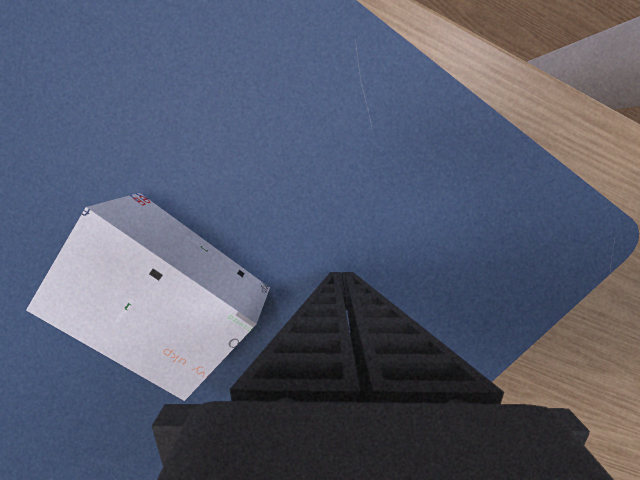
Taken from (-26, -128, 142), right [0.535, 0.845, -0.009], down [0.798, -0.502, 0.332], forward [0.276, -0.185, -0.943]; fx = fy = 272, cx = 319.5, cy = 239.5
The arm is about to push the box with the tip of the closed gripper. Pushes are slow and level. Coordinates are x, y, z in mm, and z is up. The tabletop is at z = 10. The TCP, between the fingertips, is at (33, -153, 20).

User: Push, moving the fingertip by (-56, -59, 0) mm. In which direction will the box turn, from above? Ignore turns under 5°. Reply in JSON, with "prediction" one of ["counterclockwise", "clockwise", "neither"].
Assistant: {"prediction": "counterclockwise"}
